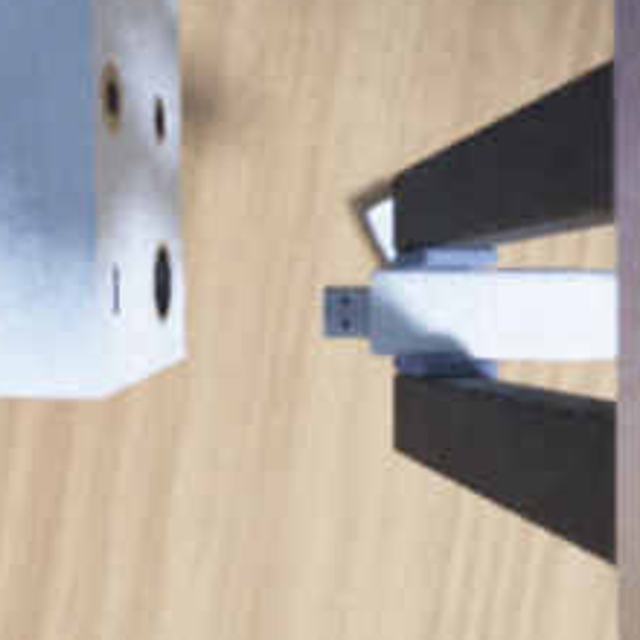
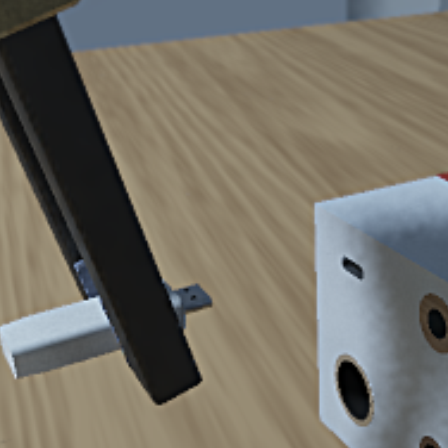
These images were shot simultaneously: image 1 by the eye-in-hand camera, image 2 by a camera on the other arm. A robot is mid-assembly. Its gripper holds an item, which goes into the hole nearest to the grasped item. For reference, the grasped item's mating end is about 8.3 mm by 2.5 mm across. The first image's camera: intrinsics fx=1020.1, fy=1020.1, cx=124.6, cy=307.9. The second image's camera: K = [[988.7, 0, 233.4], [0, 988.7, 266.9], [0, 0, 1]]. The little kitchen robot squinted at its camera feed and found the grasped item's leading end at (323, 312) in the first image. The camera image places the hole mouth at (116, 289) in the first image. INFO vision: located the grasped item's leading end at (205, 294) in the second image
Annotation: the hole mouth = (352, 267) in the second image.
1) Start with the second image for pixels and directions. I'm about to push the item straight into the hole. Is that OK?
No. Tilt the item's rear end 2 degrees toward the top of the picture, pivoting on its tip. Twist it 4 degrees anticlockwise, as seen from its rear end. Move the item 2.1 mm toward the bottom of the picture and 3.1 mm nearer to the camera. Then slide it straight in.
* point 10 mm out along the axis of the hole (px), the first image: (175, 289)
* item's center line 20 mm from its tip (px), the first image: (459, 313)
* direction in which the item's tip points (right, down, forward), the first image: [-0.97, 0.00, 0.24]
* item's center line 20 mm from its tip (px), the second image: (114, 321)
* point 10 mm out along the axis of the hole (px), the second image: (312, 278)
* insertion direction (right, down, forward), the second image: [0.90, -0.22, 0.37]
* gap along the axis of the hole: 33.6 mm
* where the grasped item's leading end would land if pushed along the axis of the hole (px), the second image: (343, 260)
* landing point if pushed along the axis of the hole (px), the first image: (115, 312)
